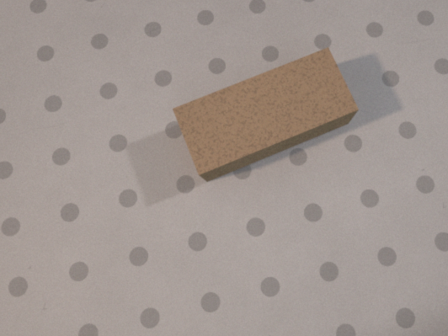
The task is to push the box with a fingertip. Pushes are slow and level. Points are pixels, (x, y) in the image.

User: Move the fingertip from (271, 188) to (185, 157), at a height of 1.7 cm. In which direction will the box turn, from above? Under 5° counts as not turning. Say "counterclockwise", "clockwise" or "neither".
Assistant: clockwise
